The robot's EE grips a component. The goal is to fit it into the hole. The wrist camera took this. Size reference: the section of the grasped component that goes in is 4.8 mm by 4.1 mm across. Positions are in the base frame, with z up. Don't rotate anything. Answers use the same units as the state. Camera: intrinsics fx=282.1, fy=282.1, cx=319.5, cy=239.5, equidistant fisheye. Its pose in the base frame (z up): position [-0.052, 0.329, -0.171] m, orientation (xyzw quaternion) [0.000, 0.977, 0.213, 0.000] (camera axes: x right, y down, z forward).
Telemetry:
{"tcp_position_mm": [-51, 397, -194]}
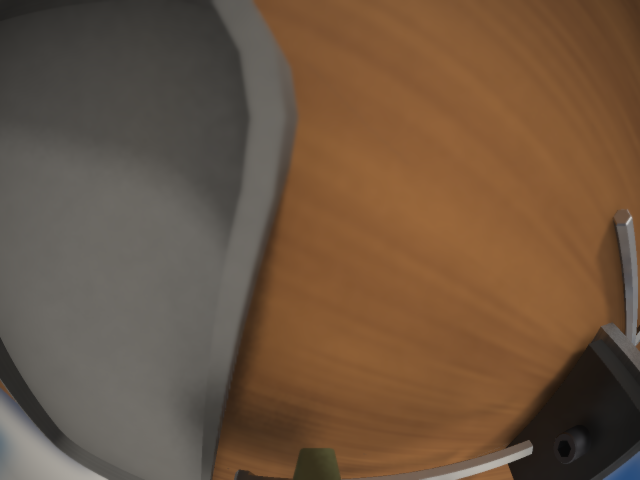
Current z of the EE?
-194 mm
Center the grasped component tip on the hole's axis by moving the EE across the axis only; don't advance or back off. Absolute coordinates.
[-51, 395, -188]
